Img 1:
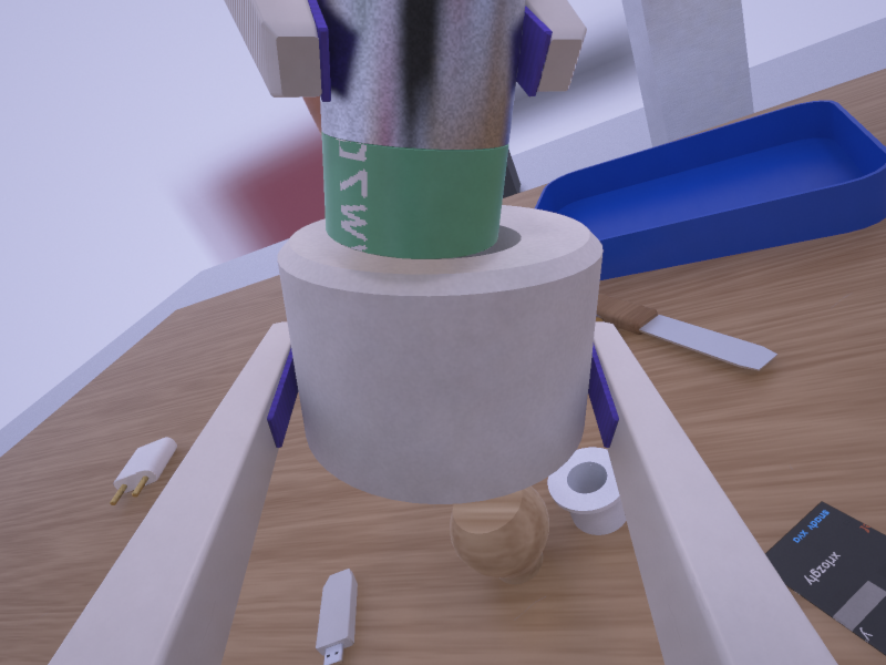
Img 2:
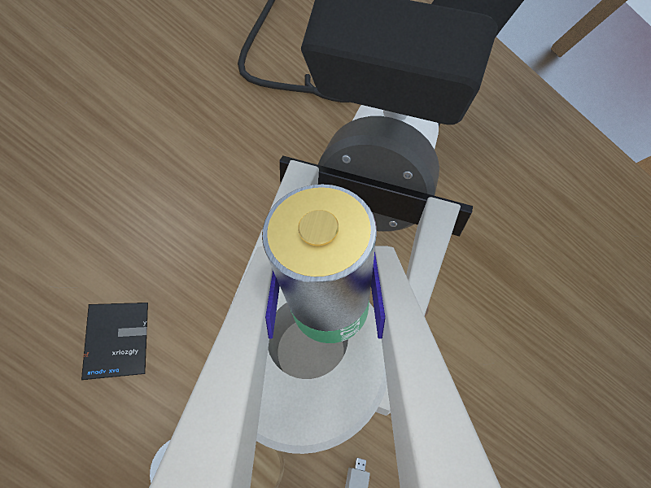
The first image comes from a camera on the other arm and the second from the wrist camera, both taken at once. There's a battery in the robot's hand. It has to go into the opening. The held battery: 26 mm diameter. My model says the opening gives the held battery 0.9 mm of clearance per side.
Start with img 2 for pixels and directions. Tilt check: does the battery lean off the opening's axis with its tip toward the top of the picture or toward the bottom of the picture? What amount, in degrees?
down, 5°
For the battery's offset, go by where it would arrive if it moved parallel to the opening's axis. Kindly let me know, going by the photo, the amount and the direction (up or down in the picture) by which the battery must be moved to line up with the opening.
Down, 9.5 mm
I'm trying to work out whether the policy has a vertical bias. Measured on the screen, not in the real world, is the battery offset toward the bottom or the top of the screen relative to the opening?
Top
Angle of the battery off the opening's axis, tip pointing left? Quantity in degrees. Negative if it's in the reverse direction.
-4
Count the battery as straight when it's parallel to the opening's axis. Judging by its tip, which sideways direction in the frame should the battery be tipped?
Left
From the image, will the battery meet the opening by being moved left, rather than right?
Yes
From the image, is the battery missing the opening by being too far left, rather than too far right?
No
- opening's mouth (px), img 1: x=441, y=237
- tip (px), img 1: x=412, y=232
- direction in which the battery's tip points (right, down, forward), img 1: [-0.06, 0.88, 0.46]
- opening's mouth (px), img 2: x=307, y=335
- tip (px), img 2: x=330, y=305
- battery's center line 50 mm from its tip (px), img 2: x=318, y=228
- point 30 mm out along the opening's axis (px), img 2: x=302, y=314
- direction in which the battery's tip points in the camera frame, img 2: [0.06, 0.49, 0.87]
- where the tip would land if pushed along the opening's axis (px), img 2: x=330, y=308
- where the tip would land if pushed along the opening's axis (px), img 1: x=414, y=255
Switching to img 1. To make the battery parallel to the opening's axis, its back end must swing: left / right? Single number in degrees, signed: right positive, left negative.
-5
